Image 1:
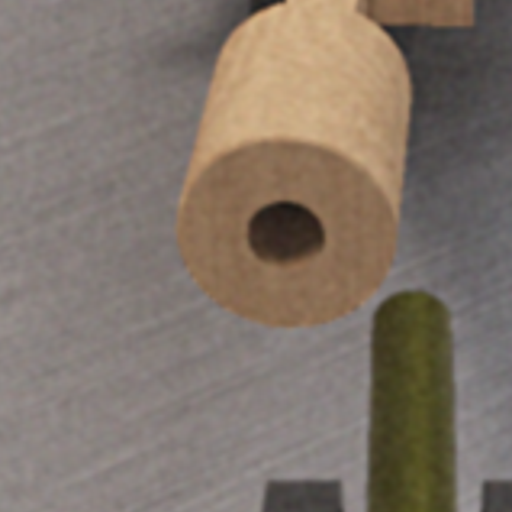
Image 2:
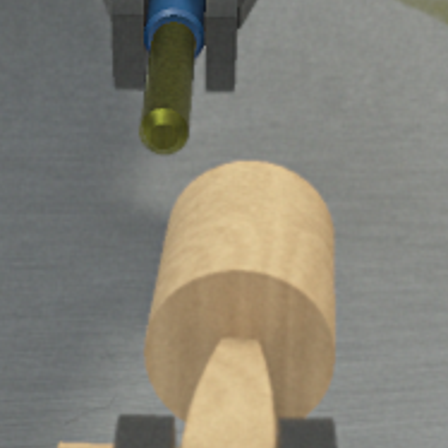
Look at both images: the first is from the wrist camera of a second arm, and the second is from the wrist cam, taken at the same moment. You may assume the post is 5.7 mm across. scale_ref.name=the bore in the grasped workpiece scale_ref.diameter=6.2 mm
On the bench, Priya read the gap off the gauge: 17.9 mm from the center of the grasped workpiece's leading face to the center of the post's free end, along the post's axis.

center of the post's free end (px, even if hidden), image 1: [412, 316]
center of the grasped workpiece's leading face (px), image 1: [285, 235]
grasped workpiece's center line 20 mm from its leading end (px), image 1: [307, 118]
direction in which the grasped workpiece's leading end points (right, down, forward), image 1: [-0.04, 0.47, -0.88]
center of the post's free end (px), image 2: [163, 136]
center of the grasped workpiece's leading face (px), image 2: [250, 237]
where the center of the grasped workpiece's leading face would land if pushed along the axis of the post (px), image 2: [250, 163]
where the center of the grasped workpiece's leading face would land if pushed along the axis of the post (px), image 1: [273, 353]

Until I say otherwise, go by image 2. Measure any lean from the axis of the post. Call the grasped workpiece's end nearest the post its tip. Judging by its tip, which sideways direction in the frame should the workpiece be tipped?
Left

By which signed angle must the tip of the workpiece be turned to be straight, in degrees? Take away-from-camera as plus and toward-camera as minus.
-2.2°

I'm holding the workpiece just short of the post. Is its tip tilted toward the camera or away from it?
Away from the camera.

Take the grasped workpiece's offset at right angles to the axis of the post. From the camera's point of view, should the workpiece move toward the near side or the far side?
Toward the near side.

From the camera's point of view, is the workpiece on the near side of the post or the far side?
The far side.

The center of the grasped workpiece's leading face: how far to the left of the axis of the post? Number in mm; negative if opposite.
-9.9

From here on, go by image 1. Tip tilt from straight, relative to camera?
2.4° away from the camera.
